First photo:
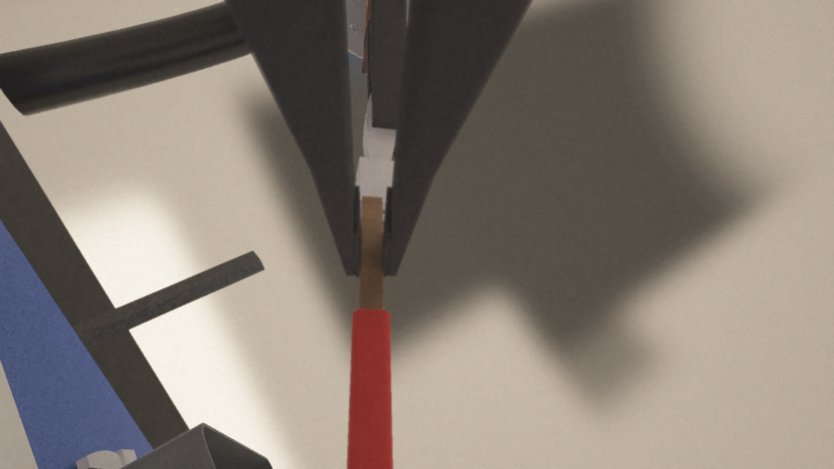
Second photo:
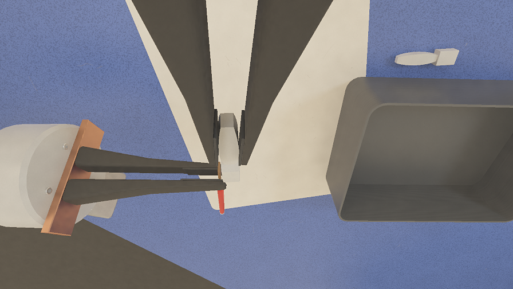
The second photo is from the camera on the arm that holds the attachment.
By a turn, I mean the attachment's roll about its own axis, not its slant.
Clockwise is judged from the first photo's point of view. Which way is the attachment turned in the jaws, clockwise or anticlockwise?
clockwise
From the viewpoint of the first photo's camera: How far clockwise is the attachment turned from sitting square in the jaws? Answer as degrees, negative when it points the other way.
2.9
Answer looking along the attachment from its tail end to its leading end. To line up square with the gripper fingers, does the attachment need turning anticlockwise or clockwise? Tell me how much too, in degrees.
2.9 degrees clockwise
